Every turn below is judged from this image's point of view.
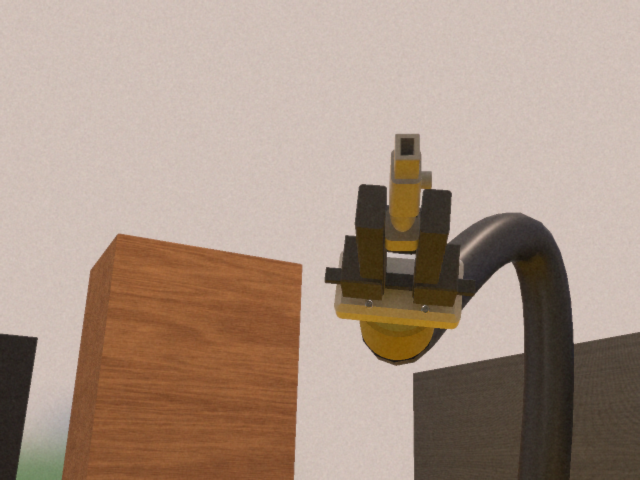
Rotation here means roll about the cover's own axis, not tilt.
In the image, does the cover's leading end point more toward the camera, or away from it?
Toward

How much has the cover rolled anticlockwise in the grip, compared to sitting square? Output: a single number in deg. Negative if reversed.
+5
